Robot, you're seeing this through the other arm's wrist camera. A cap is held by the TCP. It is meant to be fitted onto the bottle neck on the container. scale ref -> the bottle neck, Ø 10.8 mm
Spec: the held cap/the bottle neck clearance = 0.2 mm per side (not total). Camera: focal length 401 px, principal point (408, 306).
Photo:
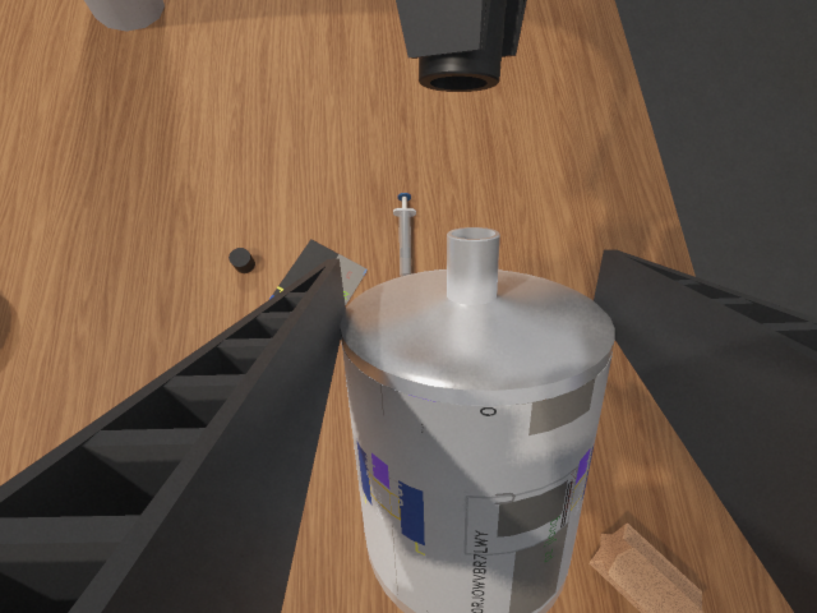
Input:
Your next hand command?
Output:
Swing the cap's back end 3° to the left and 8° nearer to the camera, pivoting on its leading end. Shift the cap 3.5 mm to the right and 9.6 mm nearer to the camera. Then guide it straight on.
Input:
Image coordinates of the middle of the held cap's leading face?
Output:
(458, 83)
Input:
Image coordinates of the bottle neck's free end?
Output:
(473, 233)
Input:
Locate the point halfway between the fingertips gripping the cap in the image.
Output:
(465, 56)
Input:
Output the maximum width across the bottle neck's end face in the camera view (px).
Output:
53 px
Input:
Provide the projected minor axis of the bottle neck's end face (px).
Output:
13 px
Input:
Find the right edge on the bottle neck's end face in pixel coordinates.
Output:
(500, 233)
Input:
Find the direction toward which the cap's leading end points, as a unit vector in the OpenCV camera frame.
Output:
[-0.03, 0.96, 0.29]
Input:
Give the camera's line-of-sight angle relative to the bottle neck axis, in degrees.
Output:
76°
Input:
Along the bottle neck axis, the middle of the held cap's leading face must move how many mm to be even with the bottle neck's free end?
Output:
27.7 mm
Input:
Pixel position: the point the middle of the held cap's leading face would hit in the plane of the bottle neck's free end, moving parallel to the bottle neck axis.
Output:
(456, 222)
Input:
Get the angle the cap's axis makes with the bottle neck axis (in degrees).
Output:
8°
